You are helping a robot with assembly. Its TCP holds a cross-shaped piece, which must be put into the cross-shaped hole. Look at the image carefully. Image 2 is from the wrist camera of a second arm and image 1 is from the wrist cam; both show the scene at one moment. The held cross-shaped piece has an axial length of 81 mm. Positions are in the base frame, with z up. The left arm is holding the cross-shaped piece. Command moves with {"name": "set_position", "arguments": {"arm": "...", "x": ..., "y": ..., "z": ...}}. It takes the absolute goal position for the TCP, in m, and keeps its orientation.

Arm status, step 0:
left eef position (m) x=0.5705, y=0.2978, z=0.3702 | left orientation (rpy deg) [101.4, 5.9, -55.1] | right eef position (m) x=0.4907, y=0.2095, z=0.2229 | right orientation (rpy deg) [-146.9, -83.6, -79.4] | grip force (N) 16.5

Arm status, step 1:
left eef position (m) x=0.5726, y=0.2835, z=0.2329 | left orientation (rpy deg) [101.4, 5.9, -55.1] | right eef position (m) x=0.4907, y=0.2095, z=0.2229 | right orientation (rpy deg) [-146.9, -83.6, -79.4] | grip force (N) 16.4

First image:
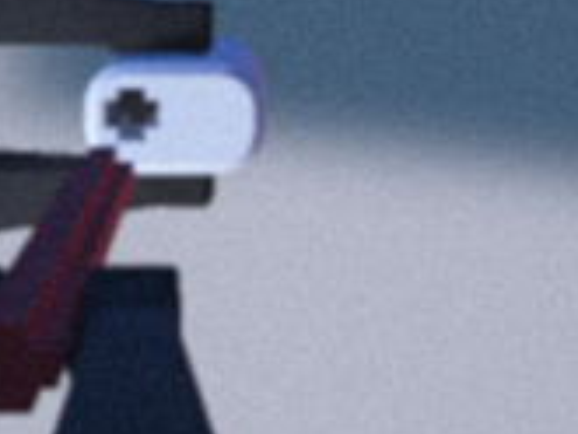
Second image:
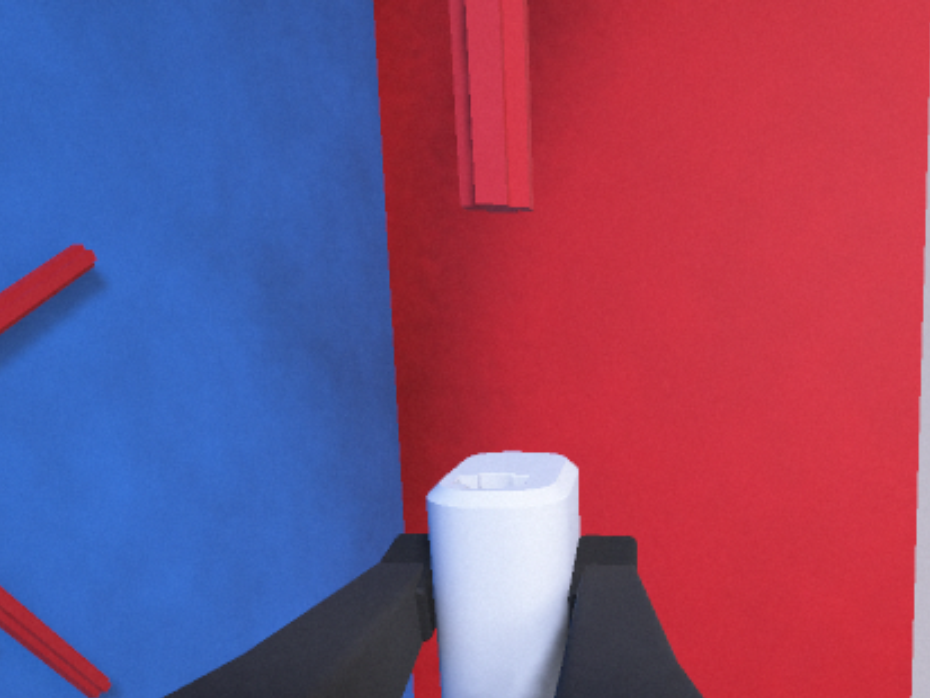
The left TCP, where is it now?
x=0.5726, y=0.2835, z=0.2329
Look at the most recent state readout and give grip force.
16.4 N
